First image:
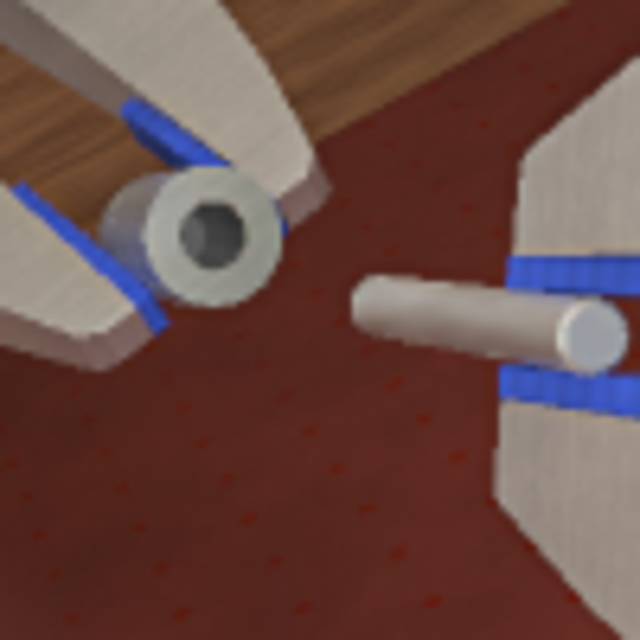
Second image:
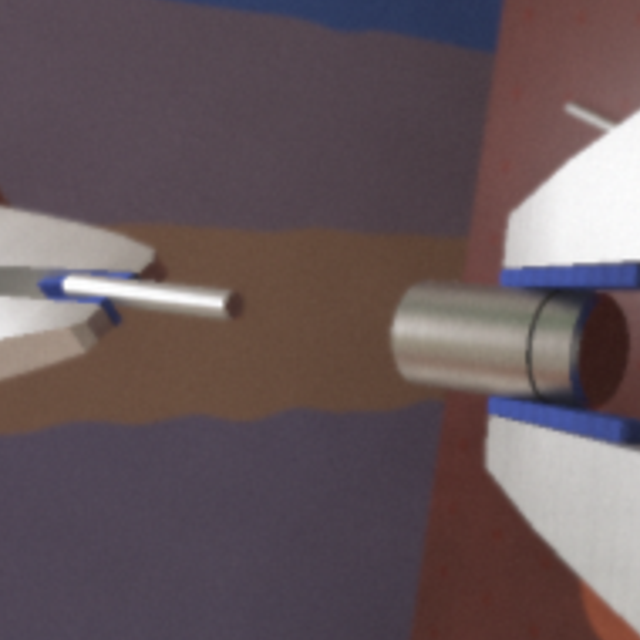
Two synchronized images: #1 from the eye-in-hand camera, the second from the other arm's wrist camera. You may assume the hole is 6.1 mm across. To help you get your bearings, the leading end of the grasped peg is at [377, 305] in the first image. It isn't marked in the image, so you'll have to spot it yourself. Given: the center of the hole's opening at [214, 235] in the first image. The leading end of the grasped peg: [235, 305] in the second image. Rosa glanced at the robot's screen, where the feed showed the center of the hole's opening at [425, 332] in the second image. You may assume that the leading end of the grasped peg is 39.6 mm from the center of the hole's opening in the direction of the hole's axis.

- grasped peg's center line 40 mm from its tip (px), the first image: [594, 337]
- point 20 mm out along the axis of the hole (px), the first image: [269, 233]
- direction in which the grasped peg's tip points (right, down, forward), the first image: [-0.28, -0.11, 0.95]
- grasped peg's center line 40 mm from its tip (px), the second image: [75, 286]
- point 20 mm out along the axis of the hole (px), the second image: [303, 319]
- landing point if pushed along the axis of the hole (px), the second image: [456, 328]
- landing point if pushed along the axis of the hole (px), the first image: [247, 296]

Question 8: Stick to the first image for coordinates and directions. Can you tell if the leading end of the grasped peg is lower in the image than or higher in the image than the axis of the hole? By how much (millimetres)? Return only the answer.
lower, 5.5 mm

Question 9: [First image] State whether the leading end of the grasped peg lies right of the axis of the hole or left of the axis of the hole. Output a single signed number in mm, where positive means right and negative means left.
3.1

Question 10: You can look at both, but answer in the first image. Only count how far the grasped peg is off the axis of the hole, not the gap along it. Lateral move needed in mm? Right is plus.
-3.1 mm

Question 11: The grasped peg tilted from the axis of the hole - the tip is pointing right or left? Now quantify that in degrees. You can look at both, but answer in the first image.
0°

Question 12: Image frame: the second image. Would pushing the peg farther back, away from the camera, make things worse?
Yes

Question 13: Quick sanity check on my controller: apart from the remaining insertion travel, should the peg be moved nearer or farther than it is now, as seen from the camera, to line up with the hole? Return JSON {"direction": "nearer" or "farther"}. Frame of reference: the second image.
{"direction": "nearer"}

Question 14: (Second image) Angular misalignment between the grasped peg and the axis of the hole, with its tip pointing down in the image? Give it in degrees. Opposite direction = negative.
1
